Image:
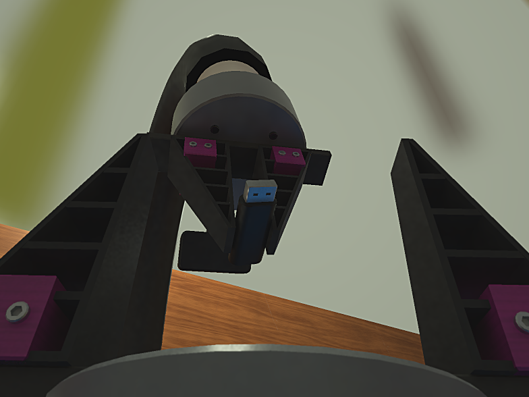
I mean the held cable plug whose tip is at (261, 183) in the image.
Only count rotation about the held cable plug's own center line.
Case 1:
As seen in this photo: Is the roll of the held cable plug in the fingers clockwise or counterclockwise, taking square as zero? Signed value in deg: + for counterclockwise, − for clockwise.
11
